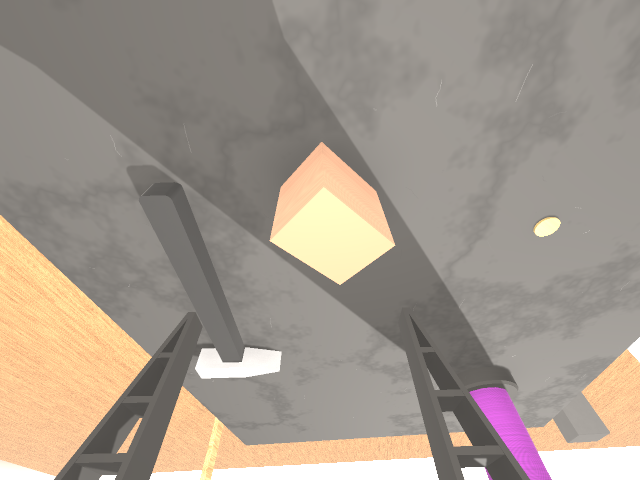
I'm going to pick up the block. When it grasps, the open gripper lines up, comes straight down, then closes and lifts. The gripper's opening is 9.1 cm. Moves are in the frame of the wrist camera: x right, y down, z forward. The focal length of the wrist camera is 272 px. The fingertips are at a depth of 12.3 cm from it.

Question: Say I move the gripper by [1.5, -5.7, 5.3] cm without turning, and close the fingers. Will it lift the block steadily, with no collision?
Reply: Yes.

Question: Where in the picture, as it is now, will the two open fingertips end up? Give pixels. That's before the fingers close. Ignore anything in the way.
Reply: [258, 207] and [398, 204]

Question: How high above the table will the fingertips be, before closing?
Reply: 2.0 cm
